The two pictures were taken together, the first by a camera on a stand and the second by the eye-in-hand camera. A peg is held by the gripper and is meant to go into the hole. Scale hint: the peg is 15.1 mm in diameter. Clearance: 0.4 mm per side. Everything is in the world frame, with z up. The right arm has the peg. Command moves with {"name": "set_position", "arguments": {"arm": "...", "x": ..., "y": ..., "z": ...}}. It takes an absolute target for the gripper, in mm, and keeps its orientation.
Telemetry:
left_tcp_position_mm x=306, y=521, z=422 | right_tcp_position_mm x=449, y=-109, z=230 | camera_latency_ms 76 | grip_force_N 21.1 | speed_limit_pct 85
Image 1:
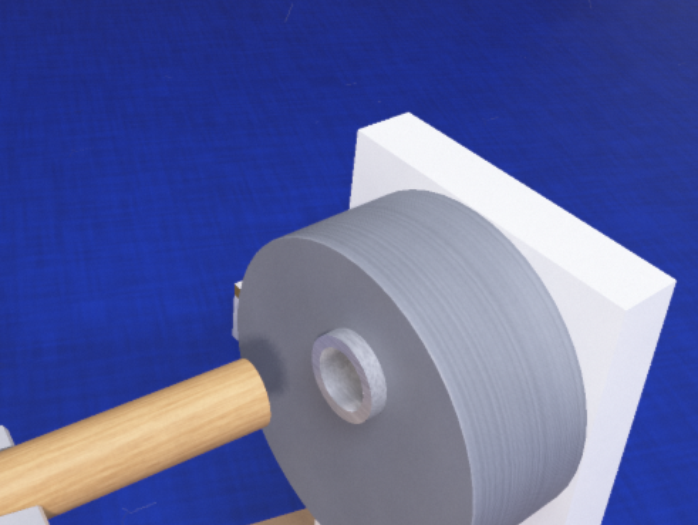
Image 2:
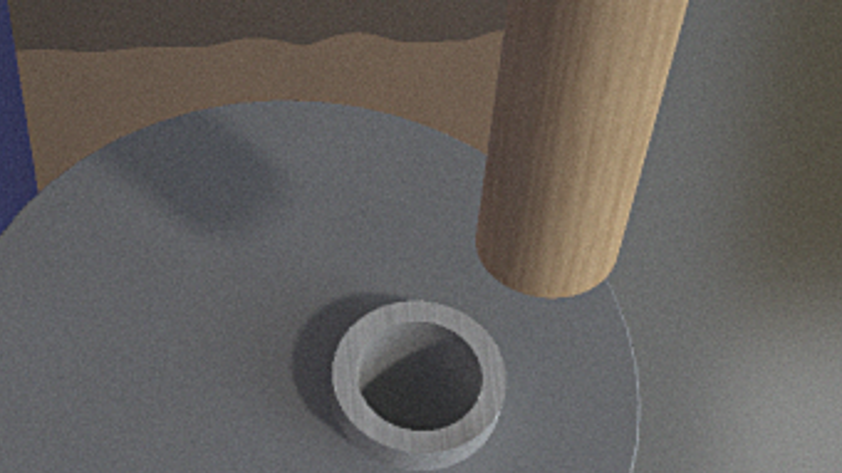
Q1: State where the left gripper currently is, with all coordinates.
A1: x=306, y=521, z=422
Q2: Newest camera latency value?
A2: 76 ms
